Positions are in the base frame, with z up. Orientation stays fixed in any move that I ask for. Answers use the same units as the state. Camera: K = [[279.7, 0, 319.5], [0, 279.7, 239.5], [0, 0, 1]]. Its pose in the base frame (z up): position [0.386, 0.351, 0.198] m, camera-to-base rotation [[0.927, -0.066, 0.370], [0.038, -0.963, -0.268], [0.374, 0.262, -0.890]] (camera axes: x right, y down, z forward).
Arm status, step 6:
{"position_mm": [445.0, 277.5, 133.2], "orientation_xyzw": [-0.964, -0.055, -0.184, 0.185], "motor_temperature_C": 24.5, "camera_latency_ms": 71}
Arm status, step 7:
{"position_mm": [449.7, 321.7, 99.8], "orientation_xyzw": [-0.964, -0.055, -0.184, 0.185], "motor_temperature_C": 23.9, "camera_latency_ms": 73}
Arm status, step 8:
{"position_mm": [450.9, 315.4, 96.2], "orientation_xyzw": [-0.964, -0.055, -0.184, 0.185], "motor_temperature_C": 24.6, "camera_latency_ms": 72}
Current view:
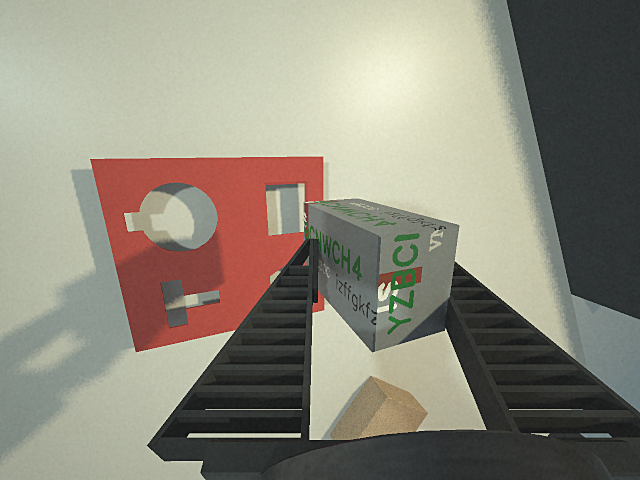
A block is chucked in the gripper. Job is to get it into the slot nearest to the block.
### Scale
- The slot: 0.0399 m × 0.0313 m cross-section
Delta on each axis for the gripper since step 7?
[1.2, -6.3, -3.6]

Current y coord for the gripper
315.4
